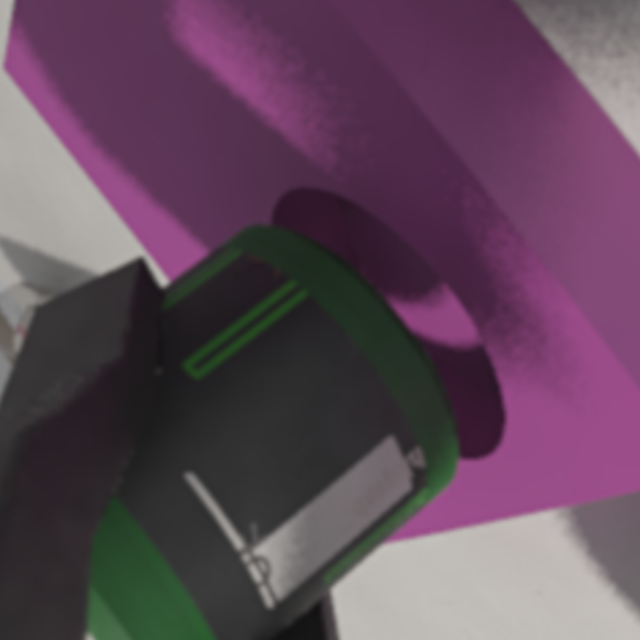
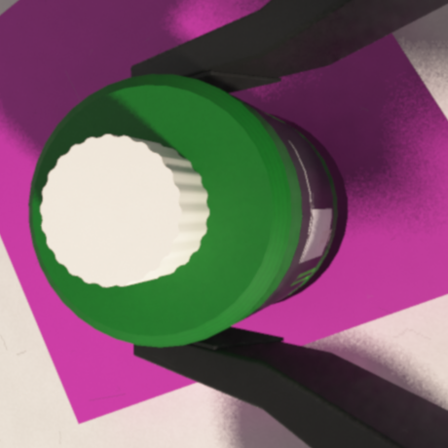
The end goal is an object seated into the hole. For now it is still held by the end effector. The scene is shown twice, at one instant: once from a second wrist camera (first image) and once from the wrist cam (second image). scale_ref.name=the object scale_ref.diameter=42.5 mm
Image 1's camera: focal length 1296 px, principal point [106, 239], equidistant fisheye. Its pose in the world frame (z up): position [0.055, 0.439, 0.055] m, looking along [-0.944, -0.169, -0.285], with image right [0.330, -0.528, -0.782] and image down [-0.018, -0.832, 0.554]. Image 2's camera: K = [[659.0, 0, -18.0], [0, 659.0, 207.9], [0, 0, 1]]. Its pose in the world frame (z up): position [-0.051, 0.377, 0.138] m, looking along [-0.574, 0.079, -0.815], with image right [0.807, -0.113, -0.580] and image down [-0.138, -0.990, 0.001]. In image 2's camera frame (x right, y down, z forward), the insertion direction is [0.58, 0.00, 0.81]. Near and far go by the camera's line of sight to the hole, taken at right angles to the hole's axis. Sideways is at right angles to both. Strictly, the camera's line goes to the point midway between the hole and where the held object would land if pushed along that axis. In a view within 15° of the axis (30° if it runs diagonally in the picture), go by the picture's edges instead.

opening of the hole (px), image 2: [236, 209]
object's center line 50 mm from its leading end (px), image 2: [137, 210]
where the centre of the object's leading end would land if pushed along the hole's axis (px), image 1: [380, 328]

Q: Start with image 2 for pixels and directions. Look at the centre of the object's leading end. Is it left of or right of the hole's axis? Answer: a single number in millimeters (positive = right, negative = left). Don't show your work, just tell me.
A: 0
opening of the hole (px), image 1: [382, 328]
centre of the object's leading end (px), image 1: [350, 353]
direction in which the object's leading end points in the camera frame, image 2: [0.58, 0.00, 0.81]
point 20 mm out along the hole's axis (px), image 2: [209, 209]
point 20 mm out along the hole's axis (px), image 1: [268, 420]
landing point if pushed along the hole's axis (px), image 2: [234, 209]
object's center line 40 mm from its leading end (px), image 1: [107, 545]
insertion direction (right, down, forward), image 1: [0.78, -0.55, 0.28]
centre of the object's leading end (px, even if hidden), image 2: [227, 209]
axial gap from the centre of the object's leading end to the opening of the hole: 6 mm
